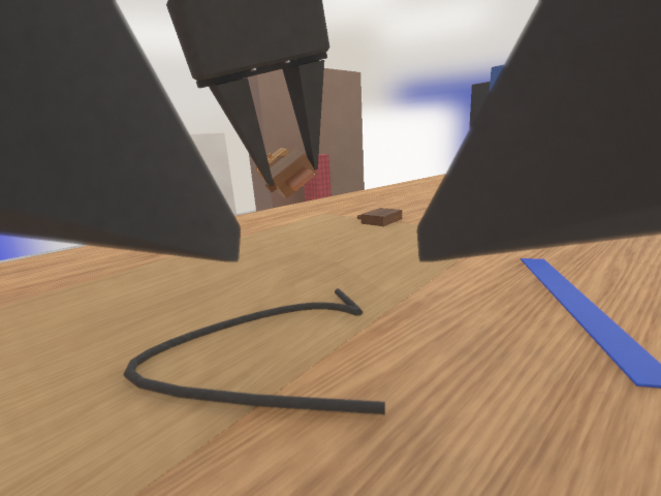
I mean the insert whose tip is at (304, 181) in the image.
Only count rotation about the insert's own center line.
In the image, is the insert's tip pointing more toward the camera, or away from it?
toward
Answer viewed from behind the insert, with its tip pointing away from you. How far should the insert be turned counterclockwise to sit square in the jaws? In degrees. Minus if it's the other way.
19
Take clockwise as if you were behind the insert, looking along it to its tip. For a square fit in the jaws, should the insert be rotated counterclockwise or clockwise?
counterclockwise
